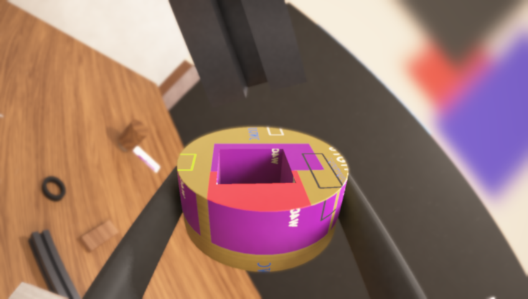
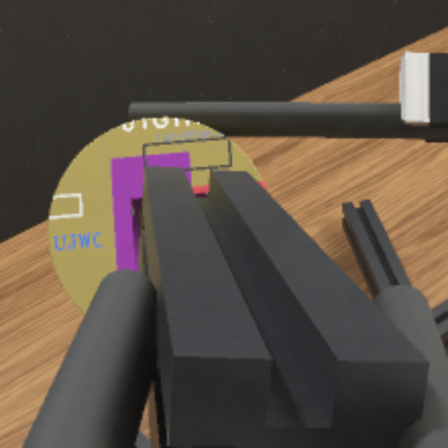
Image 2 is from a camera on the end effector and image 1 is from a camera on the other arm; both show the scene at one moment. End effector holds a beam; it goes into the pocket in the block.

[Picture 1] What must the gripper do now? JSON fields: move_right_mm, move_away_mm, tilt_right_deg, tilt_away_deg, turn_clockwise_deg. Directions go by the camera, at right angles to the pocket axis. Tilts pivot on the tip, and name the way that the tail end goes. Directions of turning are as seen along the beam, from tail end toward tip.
{"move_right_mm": -0.6, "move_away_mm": 5.0, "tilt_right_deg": 20, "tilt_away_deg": 9, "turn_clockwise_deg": -8}

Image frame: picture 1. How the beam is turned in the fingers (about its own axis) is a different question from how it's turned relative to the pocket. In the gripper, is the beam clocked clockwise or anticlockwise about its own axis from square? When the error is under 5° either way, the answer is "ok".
ok
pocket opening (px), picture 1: (253, 164)
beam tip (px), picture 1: (259, 77)
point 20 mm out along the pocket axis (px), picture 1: (256, 95)
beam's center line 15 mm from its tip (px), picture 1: (239, 16)
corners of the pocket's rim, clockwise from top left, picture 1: (219, 149), (283, 148), (296, 182), (216, 184)
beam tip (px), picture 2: (192, 219)
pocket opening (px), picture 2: (178, 239)
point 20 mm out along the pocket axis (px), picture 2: (169, 226)
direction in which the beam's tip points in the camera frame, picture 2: [-0.14, -0.19, 0.97]
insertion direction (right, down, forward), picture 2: [0.01, 0.15, 0.99]
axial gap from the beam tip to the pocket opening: 0.0256 m
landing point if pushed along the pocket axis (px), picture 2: (201, 237)
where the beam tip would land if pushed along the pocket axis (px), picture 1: (255, 173)

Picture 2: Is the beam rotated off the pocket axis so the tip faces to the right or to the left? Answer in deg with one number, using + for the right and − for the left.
-8.5

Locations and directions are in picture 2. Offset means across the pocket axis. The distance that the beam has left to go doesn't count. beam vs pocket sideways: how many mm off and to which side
5.0 mm, right
